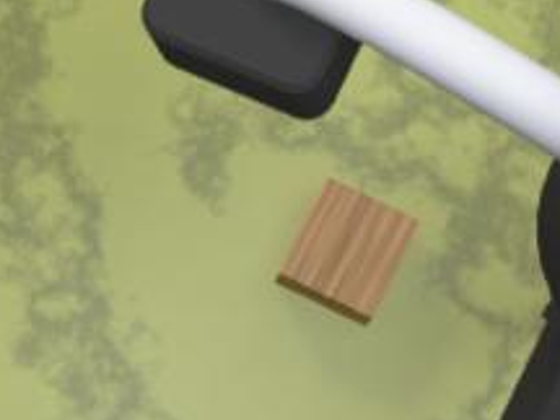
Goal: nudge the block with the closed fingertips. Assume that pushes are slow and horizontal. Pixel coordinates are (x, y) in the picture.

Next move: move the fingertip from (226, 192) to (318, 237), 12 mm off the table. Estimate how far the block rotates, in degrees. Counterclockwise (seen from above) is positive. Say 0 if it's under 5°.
0
